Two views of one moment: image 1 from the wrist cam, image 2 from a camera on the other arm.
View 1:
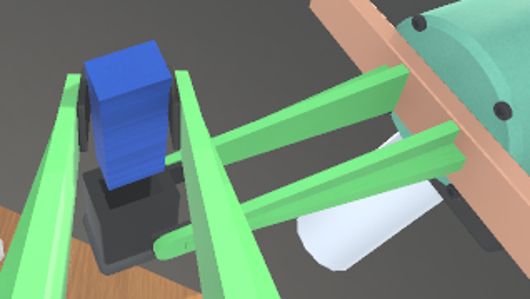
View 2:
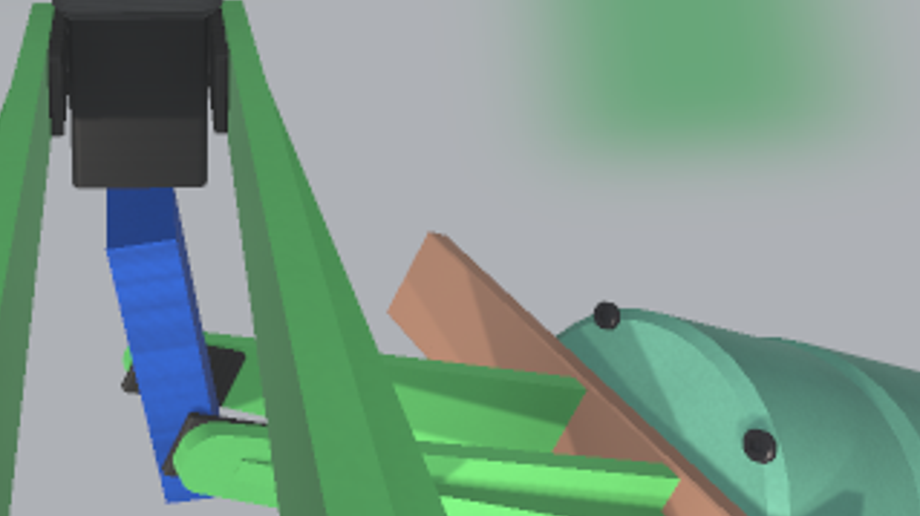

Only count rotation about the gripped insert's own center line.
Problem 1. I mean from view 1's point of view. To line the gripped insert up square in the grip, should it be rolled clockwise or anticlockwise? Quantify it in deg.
19 degrees clockwise
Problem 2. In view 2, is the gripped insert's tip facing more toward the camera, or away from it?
Toward
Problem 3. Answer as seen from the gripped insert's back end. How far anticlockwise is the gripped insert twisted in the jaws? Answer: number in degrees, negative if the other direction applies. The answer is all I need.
19
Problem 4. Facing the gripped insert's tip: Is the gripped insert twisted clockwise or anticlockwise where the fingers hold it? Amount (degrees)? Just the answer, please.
19 degrees clockwise
